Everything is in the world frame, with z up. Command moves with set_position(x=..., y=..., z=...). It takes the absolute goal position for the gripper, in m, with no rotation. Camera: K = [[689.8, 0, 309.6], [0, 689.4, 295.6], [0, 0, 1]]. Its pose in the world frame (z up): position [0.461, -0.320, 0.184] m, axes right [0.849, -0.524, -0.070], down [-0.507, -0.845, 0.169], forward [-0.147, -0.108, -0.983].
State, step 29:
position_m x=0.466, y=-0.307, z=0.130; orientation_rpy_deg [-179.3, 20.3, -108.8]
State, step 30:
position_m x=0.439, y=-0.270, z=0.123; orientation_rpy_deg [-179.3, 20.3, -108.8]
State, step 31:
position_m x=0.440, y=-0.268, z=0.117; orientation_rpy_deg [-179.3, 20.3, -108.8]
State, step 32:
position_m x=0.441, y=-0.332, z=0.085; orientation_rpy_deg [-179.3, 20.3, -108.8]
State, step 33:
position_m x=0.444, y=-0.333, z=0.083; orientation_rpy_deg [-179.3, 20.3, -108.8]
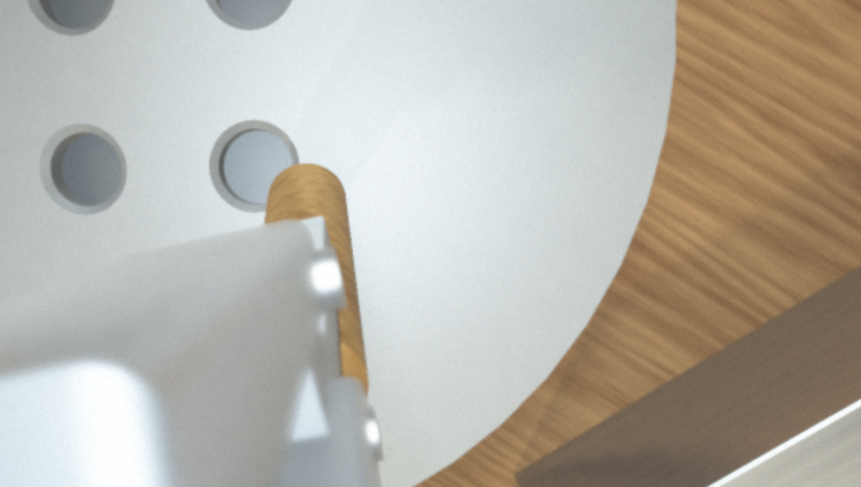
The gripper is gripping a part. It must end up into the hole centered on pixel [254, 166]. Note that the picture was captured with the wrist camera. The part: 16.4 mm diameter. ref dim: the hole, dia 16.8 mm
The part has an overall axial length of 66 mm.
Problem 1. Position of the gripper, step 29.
x=0.466, y=-0.307, z=0.130

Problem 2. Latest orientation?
[-179.3, 20.3, -108.8]

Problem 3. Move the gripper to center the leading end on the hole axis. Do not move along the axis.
set_position(x=0.437, y=-0.321, z=0.083)
